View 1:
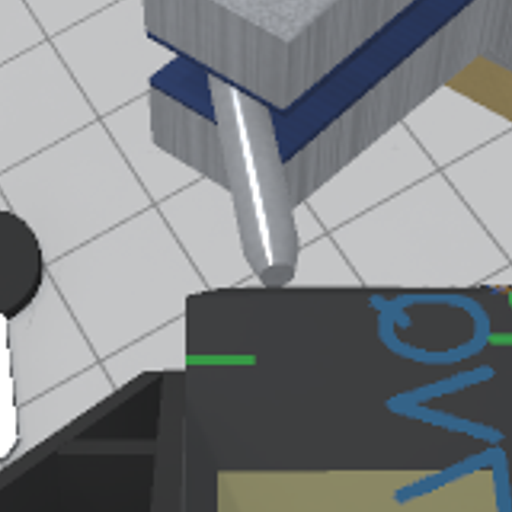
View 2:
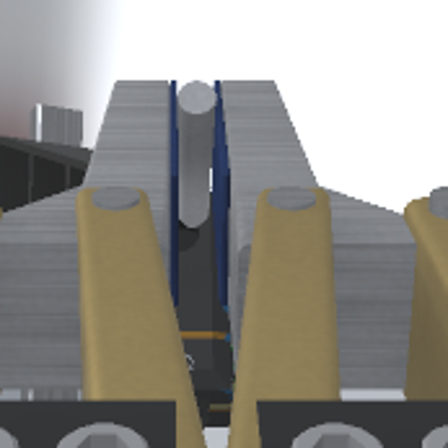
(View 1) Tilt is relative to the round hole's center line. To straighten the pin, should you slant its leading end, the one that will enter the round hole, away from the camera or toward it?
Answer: away
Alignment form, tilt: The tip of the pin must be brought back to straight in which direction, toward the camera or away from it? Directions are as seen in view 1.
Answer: The tip must be brought back 4° away from the camera.
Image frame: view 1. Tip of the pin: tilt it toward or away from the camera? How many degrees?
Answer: Away, 4°
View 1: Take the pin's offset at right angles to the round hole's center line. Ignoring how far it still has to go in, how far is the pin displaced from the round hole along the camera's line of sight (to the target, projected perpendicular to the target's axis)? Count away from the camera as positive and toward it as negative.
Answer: +2 mm
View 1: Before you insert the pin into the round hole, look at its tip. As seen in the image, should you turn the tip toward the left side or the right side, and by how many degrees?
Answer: The left side, 8 degrees
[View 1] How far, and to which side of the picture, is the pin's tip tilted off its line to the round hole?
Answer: 8° to the right
